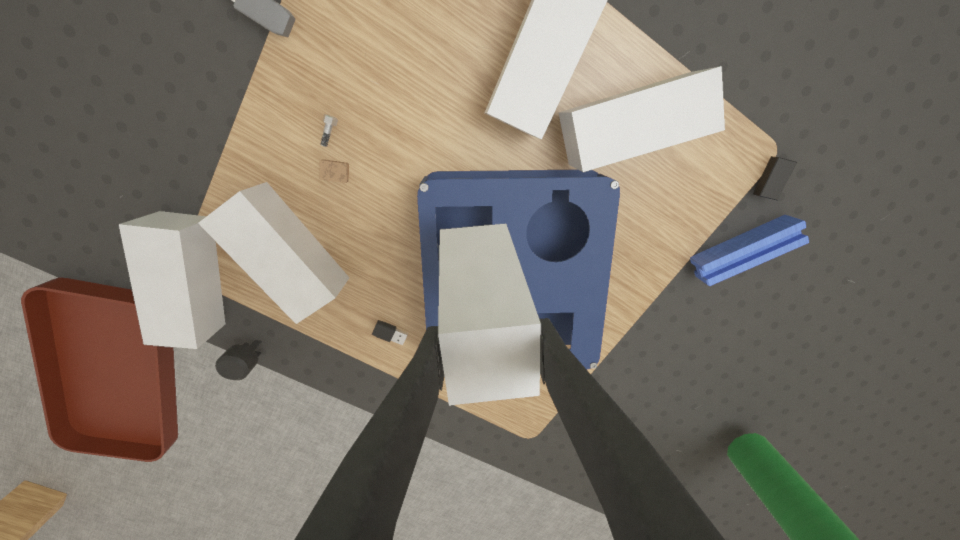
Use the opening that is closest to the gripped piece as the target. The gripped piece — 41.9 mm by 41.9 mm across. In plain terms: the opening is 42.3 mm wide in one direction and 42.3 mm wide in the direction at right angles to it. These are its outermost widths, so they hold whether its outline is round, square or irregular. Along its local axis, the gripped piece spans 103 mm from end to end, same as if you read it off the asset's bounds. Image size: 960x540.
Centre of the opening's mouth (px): (464, 234)
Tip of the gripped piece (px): (475, 255)
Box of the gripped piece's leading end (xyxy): [440, 223, 508, 285]
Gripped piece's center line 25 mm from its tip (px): (478, 275)
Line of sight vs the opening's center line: 16°
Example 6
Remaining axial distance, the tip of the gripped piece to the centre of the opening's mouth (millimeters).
Hard to tell at this size: about 30 to 61 mm. A closer look would settle it.
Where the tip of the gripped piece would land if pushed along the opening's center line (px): (474, 236)
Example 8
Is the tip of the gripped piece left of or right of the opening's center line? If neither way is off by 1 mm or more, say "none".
Right
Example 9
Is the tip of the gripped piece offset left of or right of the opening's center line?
Right
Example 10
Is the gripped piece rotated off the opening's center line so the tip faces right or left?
Left
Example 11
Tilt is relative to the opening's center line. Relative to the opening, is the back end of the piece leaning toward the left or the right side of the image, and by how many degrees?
Toward the right side, 2 degrees
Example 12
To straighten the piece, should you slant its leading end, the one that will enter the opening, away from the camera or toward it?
away
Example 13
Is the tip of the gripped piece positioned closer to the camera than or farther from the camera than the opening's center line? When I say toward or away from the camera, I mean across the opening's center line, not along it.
Farther
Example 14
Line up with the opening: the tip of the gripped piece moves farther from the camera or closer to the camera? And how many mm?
2.4 mm closer
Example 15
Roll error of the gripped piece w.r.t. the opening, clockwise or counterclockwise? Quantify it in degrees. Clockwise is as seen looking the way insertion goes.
4° counterclockwise
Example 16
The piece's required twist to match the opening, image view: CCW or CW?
CW
